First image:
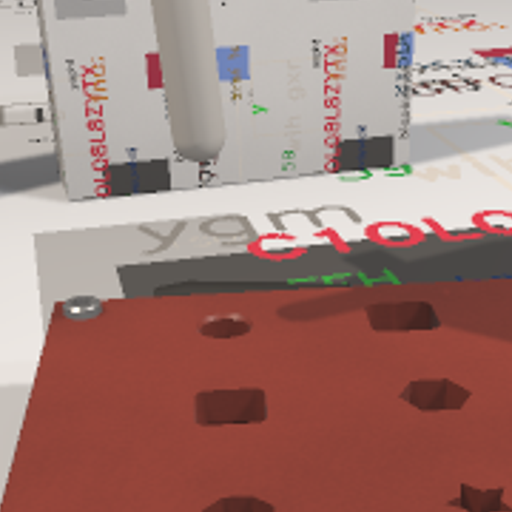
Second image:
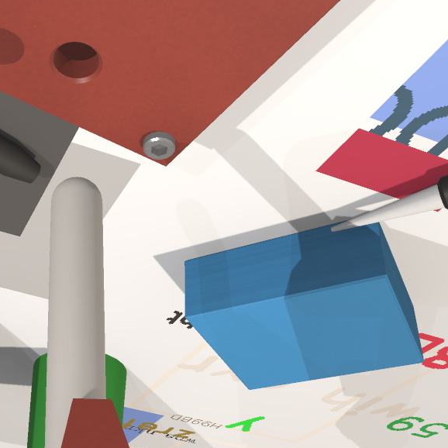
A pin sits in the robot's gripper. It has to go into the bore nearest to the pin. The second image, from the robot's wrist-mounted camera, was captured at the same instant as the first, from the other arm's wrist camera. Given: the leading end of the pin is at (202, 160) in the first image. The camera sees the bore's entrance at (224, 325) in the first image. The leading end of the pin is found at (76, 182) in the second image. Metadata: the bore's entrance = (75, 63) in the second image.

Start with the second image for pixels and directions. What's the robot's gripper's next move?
Swing the pin's tail end 4 deg to the left, pivoting on its tip. Move the pin 2.3 mm to the left. Then slide it straight in.
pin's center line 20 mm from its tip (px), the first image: (182, 20)
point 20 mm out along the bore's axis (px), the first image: (218, 208)
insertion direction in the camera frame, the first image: [0.03, 0.85, 0.53]
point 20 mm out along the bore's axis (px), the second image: (66, 145)
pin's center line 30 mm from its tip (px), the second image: (76, 352)
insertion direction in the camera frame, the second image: [0.07, -0.84, 0.54]
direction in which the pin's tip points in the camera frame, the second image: [0.00, -0.86, 0.51]
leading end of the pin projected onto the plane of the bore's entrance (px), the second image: (88, 63)
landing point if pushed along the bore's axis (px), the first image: (213, 329)
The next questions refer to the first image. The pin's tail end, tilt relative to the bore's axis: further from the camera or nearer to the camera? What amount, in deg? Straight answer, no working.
nearer, 1 deg
